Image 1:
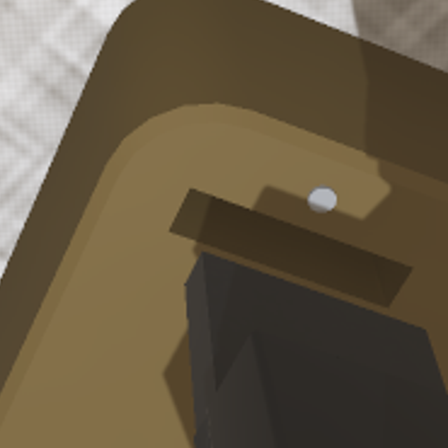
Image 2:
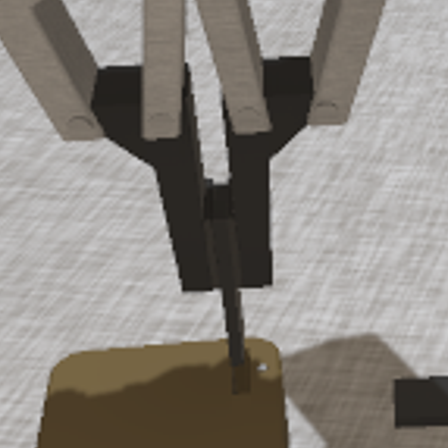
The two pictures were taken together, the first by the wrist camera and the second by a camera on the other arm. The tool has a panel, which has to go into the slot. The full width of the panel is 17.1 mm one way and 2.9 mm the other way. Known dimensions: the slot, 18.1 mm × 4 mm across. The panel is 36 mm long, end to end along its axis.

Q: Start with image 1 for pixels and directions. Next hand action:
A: It's lined up and straight, so push it straight in.
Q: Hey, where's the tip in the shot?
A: (306, 305)
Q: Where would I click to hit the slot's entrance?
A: (291, 249)
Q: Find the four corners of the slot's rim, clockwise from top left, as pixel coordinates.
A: (190, 187), (413, 267), (388, 308), (167, 231)
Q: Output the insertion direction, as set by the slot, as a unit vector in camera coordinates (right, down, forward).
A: [0.00, -0.54, 0.84]
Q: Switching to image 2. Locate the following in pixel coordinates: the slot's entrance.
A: (240, 370)
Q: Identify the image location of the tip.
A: (237, 345)
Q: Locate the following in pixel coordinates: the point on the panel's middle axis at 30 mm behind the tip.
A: (222, 225)
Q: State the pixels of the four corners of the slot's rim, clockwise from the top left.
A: (231, 349), (249, 348), (250, 392), (231, 394)
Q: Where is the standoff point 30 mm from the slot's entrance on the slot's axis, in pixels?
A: (226, 254)
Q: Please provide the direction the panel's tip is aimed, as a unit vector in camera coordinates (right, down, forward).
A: [-0.02, 0.85, 0.53]
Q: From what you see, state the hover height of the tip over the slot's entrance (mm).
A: 7.0 mm
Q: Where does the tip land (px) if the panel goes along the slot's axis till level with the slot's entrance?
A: (240, 371)
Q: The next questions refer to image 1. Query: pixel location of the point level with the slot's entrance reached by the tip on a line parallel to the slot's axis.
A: (294, 250)
